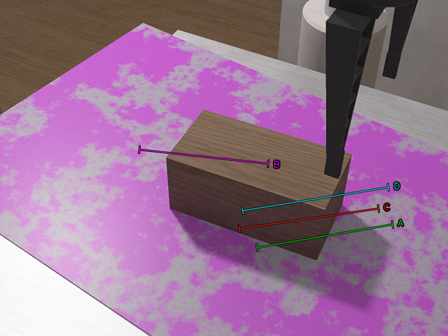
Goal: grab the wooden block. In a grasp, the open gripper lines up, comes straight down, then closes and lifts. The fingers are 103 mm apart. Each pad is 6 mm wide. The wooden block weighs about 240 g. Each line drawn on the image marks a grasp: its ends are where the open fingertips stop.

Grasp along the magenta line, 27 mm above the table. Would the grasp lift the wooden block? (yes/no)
no
